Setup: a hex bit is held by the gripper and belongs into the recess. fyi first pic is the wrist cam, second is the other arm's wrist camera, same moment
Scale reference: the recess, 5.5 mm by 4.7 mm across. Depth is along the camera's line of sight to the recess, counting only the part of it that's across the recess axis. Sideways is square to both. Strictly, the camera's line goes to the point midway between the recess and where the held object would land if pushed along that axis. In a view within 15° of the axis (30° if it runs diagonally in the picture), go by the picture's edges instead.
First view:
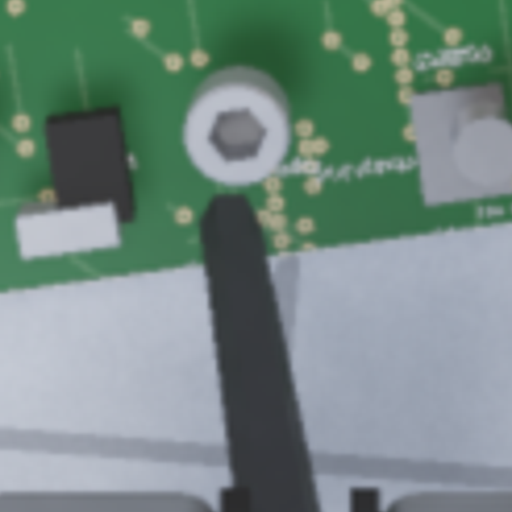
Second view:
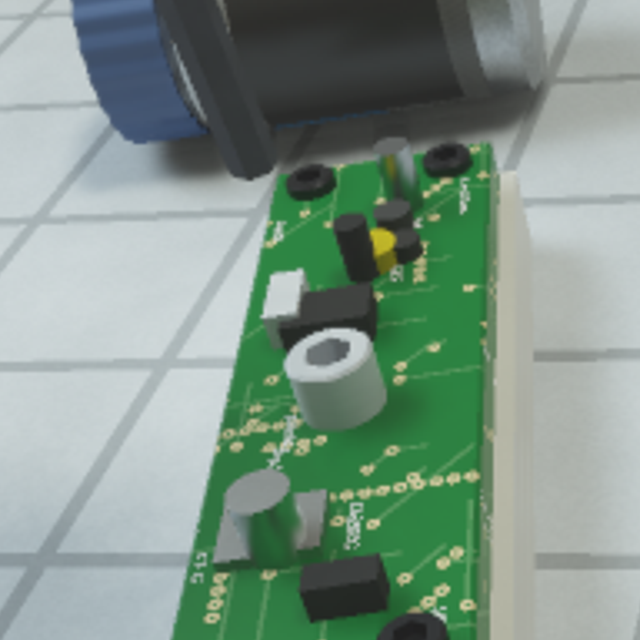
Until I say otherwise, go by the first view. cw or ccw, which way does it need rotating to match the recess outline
ccw
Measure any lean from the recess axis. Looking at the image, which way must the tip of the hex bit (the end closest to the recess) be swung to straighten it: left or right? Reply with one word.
right
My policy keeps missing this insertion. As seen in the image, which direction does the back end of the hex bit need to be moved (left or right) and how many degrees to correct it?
Left, 5 degrees
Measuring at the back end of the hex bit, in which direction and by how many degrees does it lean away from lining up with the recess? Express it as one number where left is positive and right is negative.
-5°
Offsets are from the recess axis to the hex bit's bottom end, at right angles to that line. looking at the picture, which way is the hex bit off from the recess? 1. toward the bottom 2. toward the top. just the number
1
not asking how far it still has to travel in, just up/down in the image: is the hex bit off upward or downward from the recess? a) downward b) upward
a
